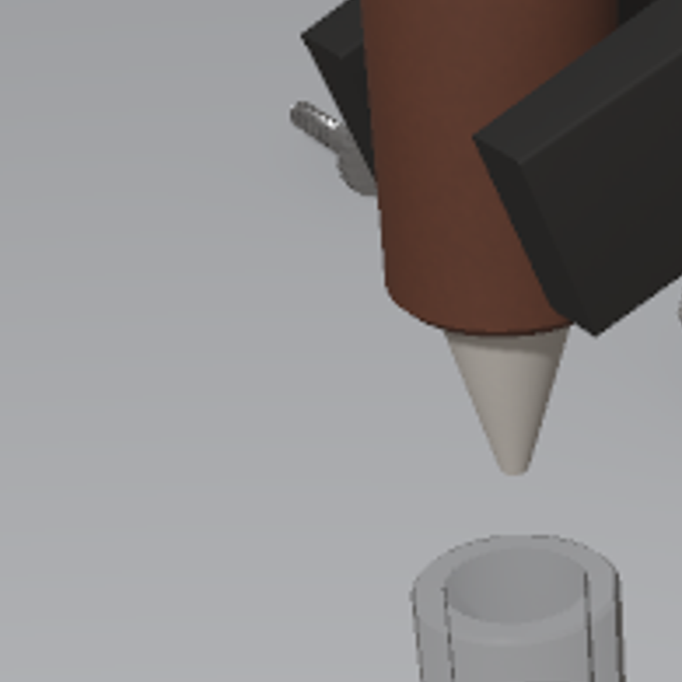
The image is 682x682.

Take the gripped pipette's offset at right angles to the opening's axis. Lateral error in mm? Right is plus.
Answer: 0.6 mm
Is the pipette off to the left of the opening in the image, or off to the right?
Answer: It's off to the right.
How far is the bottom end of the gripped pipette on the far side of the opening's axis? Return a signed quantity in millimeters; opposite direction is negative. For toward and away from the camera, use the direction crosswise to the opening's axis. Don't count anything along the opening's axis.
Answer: -0.6
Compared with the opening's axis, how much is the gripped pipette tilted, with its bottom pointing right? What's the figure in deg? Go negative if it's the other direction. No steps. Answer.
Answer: -1
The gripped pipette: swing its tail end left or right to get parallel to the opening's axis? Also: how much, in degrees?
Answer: Left, 1°
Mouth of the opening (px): [515, 584]
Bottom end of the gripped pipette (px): [514, 468]
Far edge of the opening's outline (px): [513, 548]
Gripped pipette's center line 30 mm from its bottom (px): [495, 108]
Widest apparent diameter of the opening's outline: 145 px
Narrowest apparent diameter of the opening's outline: 75 px
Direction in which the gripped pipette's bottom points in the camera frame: [-0.01, 0.80, 0.60]
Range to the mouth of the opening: 19.3 cm
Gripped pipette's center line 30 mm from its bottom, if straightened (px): [486, 104]
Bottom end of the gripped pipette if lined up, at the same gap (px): [506, 464]
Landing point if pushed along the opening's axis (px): [523, 588]
